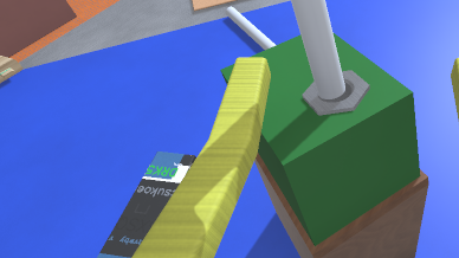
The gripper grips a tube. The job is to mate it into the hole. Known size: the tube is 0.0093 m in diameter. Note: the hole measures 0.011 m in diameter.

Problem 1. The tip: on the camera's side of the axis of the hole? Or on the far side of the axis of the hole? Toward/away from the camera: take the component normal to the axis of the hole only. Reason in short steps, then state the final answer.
Tip at (331, 90), hole at (335, 89)
Gap along the axis ≈ 2.2 mm
Pushed straight in, it lands at (332, 95)
Its miss has a component of 4.4 px towards the camera
Scale that way ≈ 1.85 px/mm
Offset = 4.4 / 1.85 = 2.4 mm
=> camera's side
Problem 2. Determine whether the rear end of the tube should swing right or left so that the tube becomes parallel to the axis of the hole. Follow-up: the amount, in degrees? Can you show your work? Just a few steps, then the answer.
Tip at (331, 90)
30 mm back along its center line: (310, 9)
If it were straight, that would be at (312, 9)
The difference has a component of 1.5 px left
At about 3.52 px/mm, that's 1.5 / 3.52 = 0.4 mm
Its rear end leans asin(0.4 / 30) = 1° that way, so its tip points right
=> 1 degree right
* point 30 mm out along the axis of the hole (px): (317, 11)
